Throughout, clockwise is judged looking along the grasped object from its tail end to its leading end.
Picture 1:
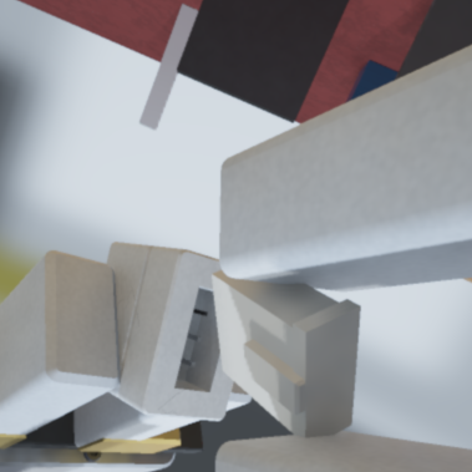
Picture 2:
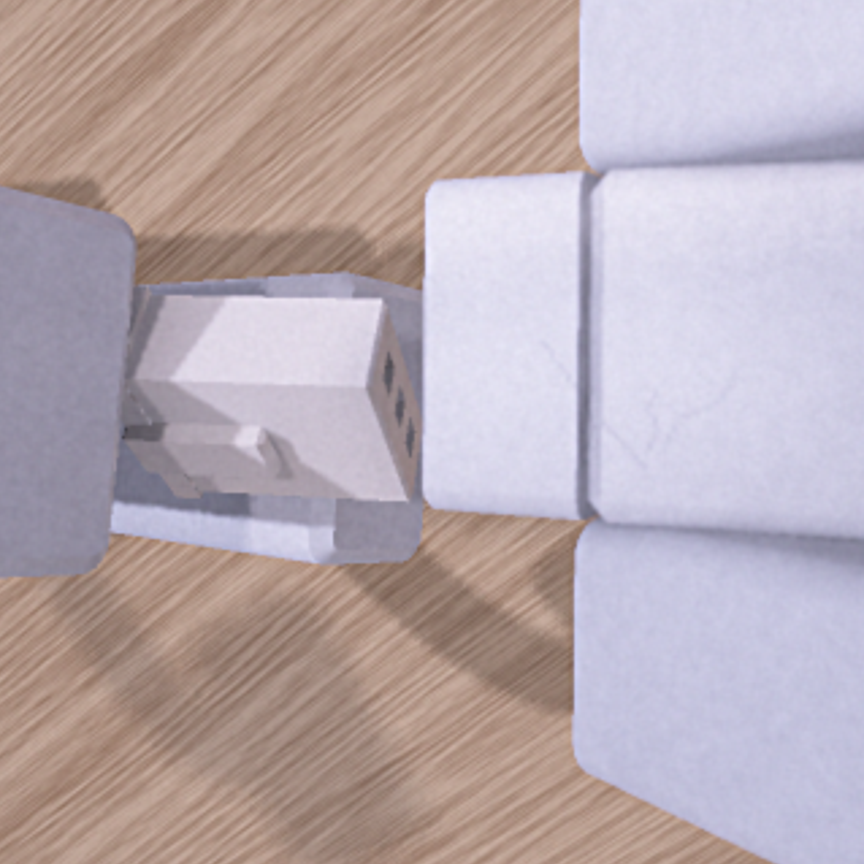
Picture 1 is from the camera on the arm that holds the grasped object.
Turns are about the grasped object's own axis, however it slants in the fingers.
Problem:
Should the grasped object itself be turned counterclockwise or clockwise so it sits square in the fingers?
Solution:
clockwise
